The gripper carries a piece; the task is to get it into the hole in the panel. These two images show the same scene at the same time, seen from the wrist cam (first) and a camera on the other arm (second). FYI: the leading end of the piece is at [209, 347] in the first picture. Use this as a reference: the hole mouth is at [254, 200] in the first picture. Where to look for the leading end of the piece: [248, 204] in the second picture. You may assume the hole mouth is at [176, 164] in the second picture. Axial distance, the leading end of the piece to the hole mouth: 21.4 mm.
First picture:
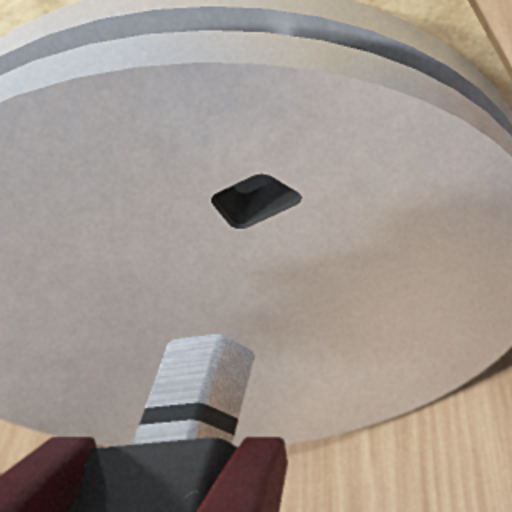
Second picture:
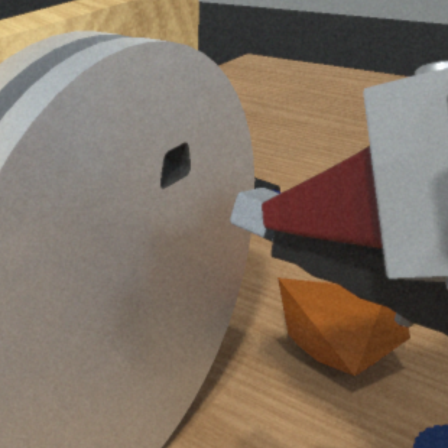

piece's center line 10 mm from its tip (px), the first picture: [184, 427]
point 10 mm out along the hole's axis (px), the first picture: [249, 253]
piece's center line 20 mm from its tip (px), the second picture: [336, 241]
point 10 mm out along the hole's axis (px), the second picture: [215, 175]
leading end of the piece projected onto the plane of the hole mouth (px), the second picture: [160, 178]
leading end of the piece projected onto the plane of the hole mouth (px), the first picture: [225, 221]
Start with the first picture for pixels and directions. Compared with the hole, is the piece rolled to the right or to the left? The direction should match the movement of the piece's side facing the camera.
right
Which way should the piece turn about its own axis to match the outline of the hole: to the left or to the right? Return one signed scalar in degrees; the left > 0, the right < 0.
+9
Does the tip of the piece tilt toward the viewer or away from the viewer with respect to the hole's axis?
toward
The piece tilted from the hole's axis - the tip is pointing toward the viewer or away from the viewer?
toward
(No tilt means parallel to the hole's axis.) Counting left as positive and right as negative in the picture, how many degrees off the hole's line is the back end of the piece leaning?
10°
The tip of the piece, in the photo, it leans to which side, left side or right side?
right
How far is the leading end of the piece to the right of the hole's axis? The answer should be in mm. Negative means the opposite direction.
-3.8
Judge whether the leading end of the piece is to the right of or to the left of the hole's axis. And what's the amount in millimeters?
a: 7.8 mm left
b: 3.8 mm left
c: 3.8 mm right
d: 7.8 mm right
b
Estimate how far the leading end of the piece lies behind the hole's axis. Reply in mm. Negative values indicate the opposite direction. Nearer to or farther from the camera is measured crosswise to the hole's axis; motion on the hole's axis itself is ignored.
+5.2
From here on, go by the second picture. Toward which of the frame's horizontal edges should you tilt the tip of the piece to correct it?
Toward the bottom edge
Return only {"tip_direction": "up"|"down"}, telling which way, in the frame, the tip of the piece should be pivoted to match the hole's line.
{"tip_direction": "down"}
